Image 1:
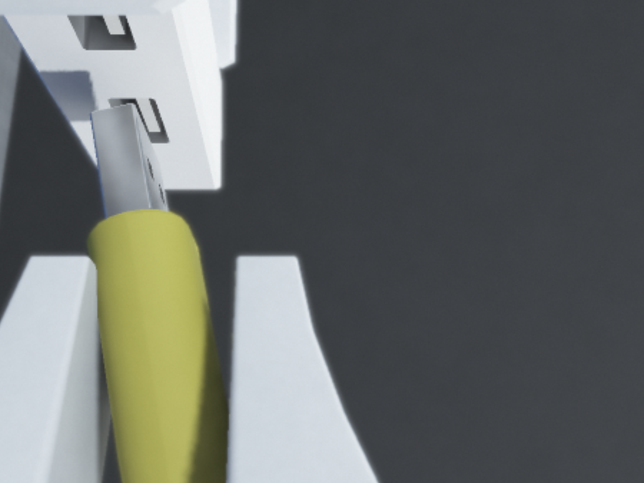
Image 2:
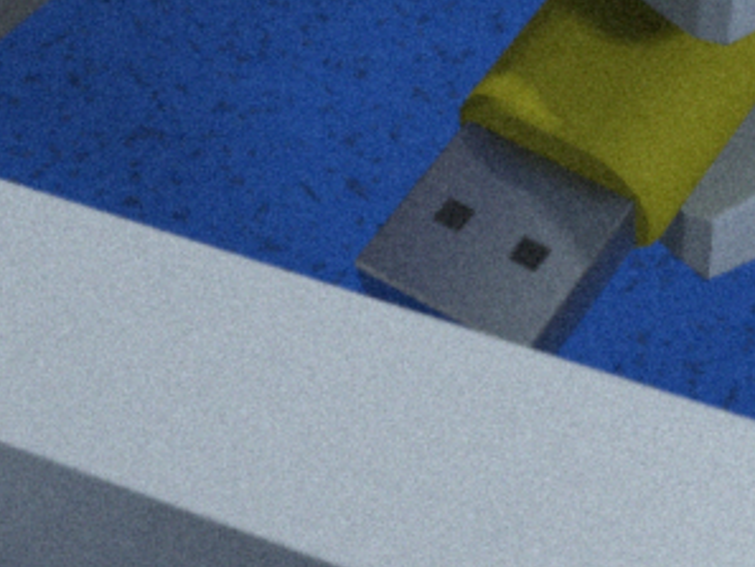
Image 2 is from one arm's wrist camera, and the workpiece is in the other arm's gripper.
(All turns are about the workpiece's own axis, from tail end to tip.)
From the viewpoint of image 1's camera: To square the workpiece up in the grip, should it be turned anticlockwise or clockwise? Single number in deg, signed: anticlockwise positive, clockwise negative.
-4

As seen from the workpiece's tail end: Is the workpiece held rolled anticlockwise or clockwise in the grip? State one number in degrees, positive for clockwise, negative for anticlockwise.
-4

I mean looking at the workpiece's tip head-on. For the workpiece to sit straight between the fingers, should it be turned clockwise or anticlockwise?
Anticlockwise
